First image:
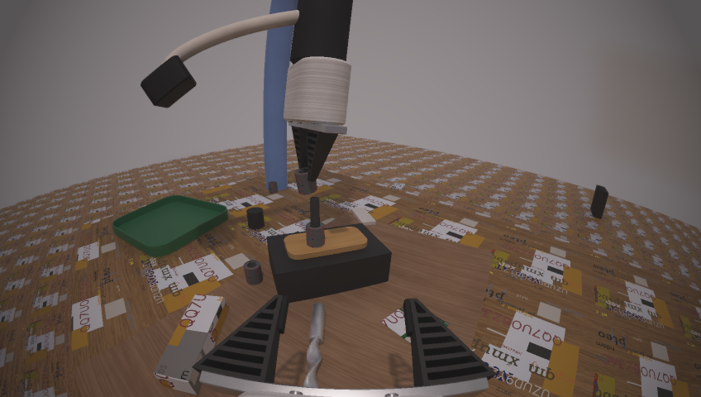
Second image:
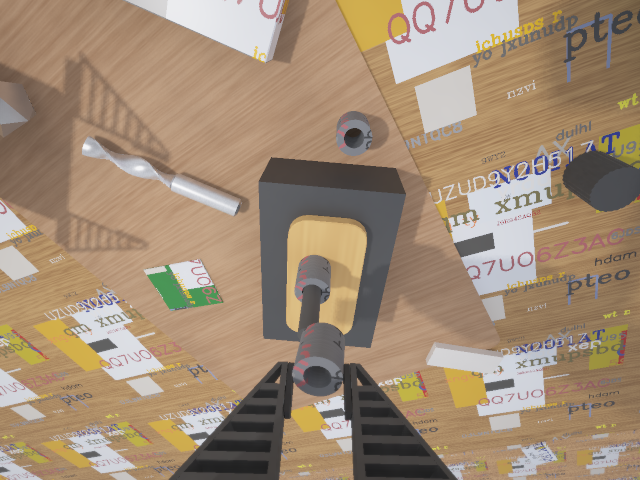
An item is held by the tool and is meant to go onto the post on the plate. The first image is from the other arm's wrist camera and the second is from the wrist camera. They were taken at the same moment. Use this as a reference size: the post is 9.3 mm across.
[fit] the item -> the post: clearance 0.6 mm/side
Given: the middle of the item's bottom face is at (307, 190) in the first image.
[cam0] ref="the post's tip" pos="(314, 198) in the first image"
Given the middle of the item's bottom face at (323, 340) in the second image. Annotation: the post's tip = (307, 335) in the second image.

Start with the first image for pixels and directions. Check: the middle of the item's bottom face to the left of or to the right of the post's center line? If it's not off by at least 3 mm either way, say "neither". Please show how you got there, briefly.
Leading end at (307, 190), post at (314, 198)
Gap along the axis ≈ 6.3 mm
Pushed straight on, it lands at (308, 196)
Its miss has a component of 6.5 px to the left
Scale that way ≈ 1.02 px/mm
Offset = 6.5 / 1.02 = 6.4 mm
Answer: left
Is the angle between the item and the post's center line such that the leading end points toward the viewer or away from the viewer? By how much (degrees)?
away, 7°
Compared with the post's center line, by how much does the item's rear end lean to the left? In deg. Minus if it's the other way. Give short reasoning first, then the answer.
Leading end at (307, 190)
20 mm back along its center line: (304, 171)
If it were straight, that would be at (307, 170)
The difference has a component of 3.3 px to the left
At about 1.05 px/mm, that's 3.3 / 1.05 = 3.1 mm
Its rear end leans asin(3.1 / 20) = 9° that way, so its leading end points to the right
Answer: 9
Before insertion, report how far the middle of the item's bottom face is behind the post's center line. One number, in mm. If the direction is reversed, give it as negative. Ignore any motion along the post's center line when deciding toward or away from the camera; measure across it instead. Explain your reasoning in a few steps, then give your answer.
The first image: leading end at (307, 190), post at (314, 198)
The second image: leading end at (323, 340), post at (307, 335)
Let g be the gap along the axis, d the offset away from the first image's camera, and s the offset to the right in the first image
s ≈ -6.4 mm
In the first image it looks 7.8 mm out along the axis: 0.94 g + 0.35 d = 7.8
In the second image it looks 6.8 mm across the axis (right is positive): 0.97 d - 0.22 s = 6.8
Solving: g = 6.2 mm, d = 5.6 mm
Answer: 5.6
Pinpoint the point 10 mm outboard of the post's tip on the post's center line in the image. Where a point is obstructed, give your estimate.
(314, 188)
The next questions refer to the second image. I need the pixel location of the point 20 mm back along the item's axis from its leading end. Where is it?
(317, 375)
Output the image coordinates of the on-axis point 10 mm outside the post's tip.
(305, 353)
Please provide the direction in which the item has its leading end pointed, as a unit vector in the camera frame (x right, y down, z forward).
[0.11, -0.37, 0.92]
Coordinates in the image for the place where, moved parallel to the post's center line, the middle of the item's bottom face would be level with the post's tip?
(323, 329)
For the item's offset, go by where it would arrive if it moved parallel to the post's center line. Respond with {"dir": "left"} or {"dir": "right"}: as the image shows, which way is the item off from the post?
{"dir": "right"}
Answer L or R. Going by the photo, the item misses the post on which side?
R
